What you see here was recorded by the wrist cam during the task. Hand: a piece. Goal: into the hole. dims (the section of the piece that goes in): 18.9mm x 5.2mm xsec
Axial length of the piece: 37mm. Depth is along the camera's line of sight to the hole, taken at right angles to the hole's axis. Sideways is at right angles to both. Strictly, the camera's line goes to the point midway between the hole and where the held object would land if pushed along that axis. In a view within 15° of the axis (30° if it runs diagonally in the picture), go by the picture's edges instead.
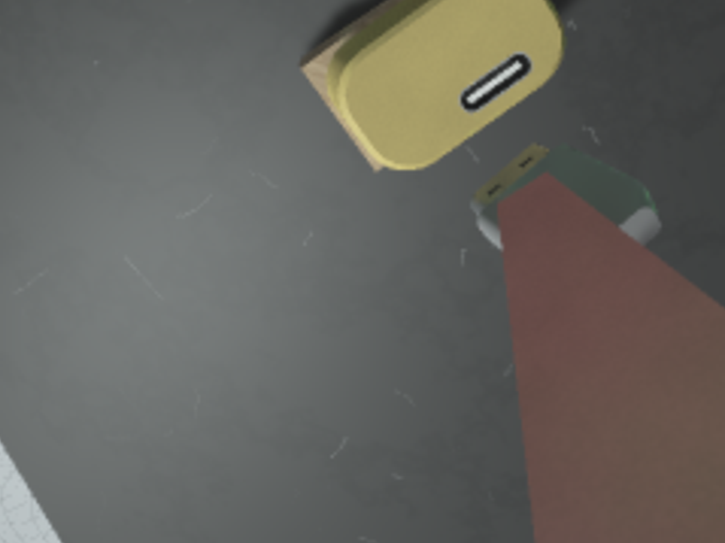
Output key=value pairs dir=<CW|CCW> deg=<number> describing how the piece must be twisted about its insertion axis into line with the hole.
dir=CW deg=4.0

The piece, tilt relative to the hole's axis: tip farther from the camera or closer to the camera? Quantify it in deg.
closer, 8.5°
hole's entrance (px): (495, 82)
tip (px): (507, 178)
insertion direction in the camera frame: [-0.08, -0.22, 0.97]
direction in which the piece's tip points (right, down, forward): [-0.21, -0.28, 0.94]
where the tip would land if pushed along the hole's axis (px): (457, 141)
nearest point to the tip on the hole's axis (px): (555, 107)
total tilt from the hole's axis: 8.5°
